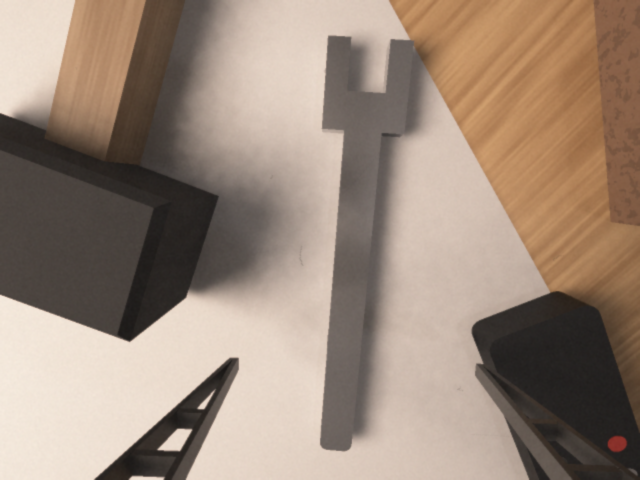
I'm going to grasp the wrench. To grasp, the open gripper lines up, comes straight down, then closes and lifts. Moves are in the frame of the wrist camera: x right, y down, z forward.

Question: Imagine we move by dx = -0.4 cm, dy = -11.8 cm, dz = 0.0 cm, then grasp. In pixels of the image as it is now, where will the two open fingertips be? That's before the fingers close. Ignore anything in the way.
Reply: [228, 50] and [464, 49]

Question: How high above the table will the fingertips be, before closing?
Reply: 0.5 cm

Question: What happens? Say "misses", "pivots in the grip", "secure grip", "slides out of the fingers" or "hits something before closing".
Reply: secure grip

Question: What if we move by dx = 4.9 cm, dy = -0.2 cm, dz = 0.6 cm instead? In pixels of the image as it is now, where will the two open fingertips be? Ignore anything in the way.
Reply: [366, 353] and [595, 359]

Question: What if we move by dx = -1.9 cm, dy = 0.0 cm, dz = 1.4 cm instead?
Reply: [201, 351] and [413, 356]
